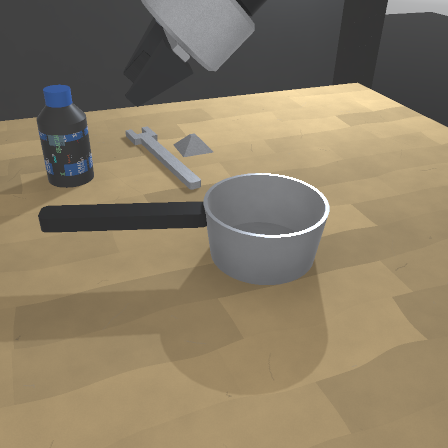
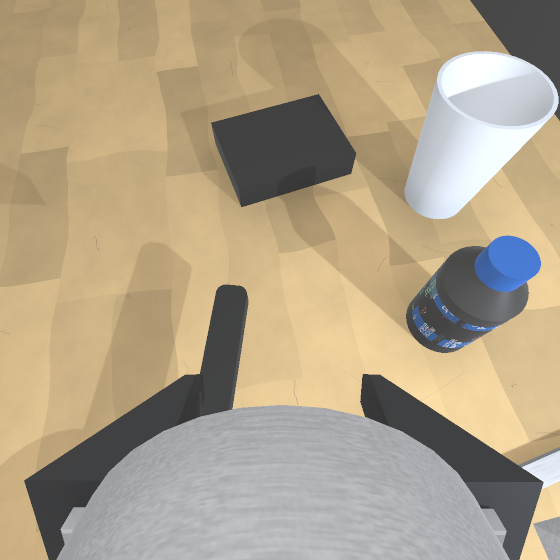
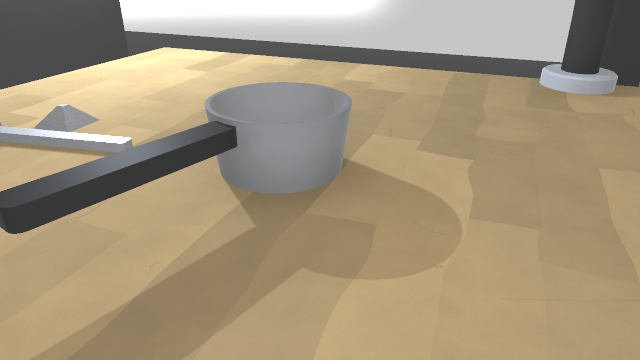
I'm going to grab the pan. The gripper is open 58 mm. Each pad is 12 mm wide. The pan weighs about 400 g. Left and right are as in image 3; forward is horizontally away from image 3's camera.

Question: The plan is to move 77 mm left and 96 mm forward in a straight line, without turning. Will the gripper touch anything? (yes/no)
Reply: no
